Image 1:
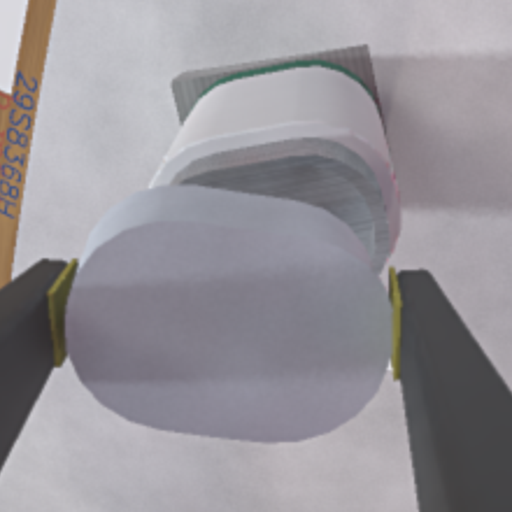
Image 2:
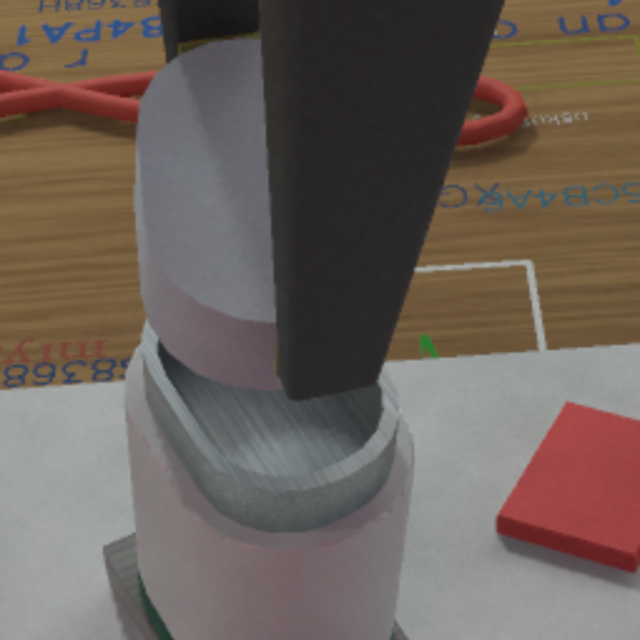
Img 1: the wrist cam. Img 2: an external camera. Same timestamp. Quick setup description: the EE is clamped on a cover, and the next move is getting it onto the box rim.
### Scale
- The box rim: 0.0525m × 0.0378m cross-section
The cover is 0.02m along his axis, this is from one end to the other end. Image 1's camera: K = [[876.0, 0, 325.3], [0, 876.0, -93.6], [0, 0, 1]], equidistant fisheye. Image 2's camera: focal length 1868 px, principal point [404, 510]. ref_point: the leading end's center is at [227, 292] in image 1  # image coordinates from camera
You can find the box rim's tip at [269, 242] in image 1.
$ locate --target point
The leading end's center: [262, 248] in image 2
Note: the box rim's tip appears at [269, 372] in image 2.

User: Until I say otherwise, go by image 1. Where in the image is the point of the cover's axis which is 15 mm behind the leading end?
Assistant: [229, 326]

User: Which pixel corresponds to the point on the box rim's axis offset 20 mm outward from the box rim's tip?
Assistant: [263, 282]

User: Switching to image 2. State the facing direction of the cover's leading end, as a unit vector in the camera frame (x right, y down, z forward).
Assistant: [-0.15, 0.46, 0.88]

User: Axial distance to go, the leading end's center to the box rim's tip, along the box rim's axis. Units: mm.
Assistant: 25.7 mm

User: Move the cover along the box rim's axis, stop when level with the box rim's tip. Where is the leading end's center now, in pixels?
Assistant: [260, 344]

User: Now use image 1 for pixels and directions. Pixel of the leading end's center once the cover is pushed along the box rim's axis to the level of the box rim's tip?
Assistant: [239, 240]

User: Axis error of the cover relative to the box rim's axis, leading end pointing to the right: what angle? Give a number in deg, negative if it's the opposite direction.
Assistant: -6.9

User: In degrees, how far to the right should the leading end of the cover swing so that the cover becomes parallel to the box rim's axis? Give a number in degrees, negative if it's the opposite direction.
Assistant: 6.9

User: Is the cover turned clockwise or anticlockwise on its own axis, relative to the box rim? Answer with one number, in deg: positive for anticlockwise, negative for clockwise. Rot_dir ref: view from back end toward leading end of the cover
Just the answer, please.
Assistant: -22.5

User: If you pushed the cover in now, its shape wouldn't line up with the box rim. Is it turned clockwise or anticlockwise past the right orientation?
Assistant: It's turned clockwise past it.

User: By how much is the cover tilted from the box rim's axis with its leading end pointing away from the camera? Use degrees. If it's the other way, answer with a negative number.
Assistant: 3.6

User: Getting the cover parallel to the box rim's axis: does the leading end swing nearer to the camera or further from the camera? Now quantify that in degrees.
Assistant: 3.6° nearer

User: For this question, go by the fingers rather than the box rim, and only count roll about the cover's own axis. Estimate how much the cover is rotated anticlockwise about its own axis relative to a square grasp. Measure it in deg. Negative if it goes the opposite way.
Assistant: -10.5

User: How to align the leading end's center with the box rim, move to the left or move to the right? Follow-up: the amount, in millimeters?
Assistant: 6.6 mm right

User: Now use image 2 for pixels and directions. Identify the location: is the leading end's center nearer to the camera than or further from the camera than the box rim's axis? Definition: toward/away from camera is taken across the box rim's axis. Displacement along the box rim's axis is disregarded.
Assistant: further

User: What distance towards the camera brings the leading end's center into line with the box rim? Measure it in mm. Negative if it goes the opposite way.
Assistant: 6.4

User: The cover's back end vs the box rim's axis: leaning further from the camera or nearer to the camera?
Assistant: nearer
